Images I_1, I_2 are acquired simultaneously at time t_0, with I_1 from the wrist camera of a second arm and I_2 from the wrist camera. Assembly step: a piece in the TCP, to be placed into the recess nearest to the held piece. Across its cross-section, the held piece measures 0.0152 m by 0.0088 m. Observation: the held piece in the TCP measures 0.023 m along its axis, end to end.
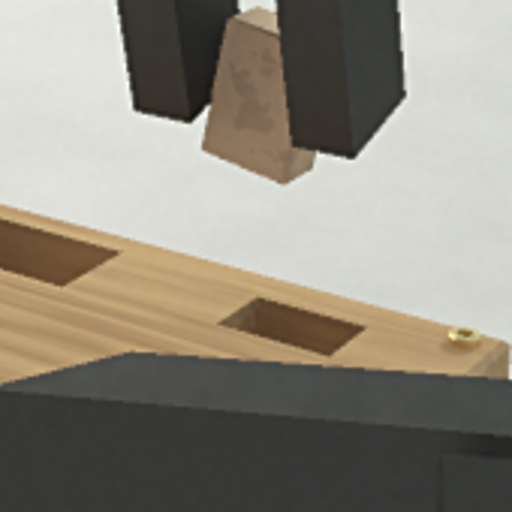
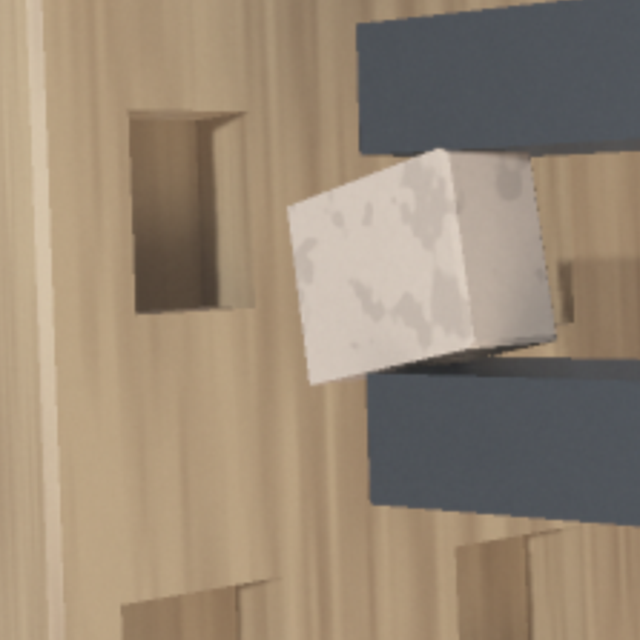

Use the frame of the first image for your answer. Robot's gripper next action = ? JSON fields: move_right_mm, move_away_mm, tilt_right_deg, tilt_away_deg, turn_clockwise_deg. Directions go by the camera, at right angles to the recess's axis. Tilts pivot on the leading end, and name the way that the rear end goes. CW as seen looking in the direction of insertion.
{"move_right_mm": 7.1, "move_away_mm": -4.0, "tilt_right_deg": -8, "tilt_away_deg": 4, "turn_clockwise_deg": 0}

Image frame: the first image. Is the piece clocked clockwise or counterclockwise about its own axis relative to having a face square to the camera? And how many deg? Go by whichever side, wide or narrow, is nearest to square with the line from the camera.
24.3° clockwise
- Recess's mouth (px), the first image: (292, 325)
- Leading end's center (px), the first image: (256, 161)
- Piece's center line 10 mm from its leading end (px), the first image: (269, 102)
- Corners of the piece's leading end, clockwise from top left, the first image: (204, 152), (229, 139), (307, 171), (283, 185)
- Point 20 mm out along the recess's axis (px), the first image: (299, 205)
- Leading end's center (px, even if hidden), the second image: (339, 293)
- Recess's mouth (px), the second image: (193, 211)
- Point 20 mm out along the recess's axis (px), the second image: (306, 201)
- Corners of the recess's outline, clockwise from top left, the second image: (128, 109), (248, 111), (255, 307), (135, 315)
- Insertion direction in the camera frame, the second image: [-0.63, 0.03, 0.78]
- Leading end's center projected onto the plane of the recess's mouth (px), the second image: (192, 294)
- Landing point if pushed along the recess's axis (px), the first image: (247, 311)

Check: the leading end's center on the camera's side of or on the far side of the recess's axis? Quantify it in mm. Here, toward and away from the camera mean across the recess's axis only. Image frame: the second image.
0.5 mm to the camera's side

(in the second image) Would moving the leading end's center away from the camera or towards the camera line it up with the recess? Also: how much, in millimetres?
0.5 mm away
